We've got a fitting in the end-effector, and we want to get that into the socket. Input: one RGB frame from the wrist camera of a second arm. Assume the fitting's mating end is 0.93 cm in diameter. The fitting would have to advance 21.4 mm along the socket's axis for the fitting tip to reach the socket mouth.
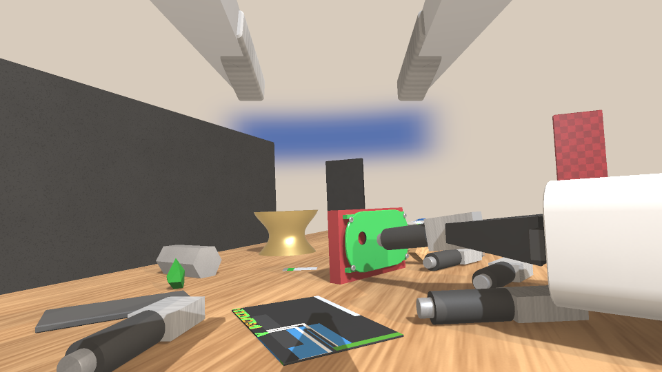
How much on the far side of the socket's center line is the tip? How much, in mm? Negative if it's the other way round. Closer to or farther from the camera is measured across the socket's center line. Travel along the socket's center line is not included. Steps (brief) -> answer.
Tip at [380, 240], socket at [362, 238]
Gap along the axis ≈ 21.4 mm
Pushed straight in, it lands at [357, 239]
Its miss has a component of 4.7 px towards the camera
Scale that way ≈ 0.85 px/mm
Offset = 4.7 / 0.85 = 5.5 mm
Answer: -5.5
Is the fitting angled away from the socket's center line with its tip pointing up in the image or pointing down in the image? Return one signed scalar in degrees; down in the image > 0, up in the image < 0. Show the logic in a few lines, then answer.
Tip at [380, 240]
30 mm back along its center line: [415, 236]
If it were straight, that would be at [418, 241]
The difference has a component of 5.3 px up in the image
At about 1.55 px/mm, that's 5.3 / 1.55 = 3.4 mm
Its rear end leans asin(3.4 / 30) = 7° that way, so its tip points down in the image
Answer: 7
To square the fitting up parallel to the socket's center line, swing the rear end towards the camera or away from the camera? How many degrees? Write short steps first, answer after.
If it were straight, the fitting would be seen about 54° from end-on
It's seen about 49° from end-on
Its rear end leans 54 - 49 = 5° towards the camera, so its tip points away from the camera
Answer: 5° away
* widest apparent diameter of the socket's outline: 13 px
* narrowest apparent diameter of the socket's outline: 8 px
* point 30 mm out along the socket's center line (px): [395, 239]
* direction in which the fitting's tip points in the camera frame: [-0.66, 0.19, 0.73]
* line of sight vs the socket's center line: 51°
